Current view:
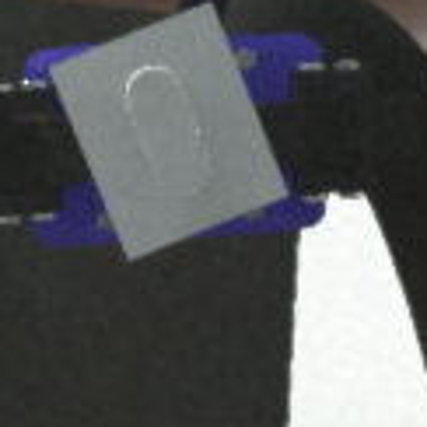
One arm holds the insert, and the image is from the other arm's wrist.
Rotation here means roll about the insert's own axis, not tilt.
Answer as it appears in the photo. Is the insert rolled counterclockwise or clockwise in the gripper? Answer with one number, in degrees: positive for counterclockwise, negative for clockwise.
19

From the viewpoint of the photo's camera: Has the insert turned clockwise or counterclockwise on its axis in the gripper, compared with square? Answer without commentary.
Counterclockwise
